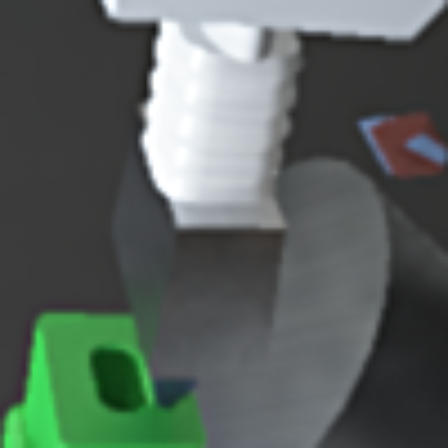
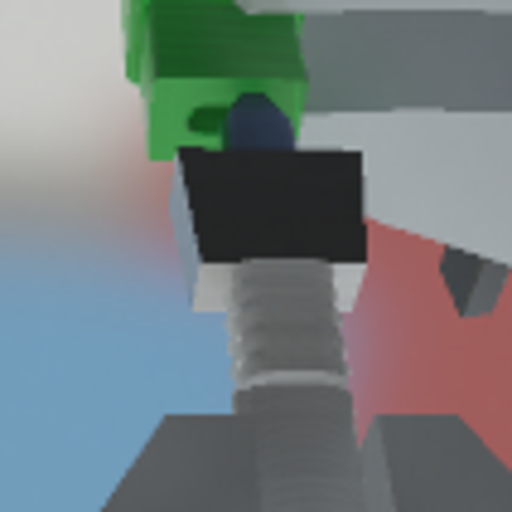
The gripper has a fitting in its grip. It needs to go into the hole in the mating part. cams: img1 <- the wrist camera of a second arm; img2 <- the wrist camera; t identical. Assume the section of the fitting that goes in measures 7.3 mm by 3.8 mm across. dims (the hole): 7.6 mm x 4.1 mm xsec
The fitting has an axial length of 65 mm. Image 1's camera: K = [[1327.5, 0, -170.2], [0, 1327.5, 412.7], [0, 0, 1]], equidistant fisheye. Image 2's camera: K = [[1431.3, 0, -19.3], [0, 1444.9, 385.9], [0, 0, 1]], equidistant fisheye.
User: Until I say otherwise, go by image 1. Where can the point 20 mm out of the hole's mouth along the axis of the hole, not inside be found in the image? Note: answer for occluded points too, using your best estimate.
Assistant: (158, 178)
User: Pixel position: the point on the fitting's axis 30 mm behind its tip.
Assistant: (224, 76)
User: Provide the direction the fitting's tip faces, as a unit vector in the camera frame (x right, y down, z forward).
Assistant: [0.03, 0.70, 0.71]
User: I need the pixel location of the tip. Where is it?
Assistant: (164, 395)
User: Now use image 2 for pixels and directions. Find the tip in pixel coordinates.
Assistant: (252, 99)
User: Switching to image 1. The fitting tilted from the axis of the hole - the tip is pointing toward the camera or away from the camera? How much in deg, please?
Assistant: Away, 1 deg
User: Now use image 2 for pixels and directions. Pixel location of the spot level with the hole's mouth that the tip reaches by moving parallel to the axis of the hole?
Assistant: (252, 97)
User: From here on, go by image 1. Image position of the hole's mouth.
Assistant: (119, 377)
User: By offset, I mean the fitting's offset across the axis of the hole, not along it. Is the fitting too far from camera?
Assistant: No
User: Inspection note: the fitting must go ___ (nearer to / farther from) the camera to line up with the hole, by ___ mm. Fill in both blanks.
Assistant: Farther from, 1 mm
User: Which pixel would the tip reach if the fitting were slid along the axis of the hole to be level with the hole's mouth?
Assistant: (164, 396)
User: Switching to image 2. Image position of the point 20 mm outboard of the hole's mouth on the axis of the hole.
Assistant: (246, 279)
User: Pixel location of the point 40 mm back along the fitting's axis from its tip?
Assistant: (298, 456)
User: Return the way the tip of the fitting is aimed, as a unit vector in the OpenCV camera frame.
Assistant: [0.01, -0.85, 0.53]
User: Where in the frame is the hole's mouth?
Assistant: (226, 121)
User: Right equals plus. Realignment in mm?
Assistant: -3 mm
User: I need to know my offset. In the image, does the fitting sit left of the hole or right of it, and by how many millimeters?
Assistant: Right of it, 3 mm
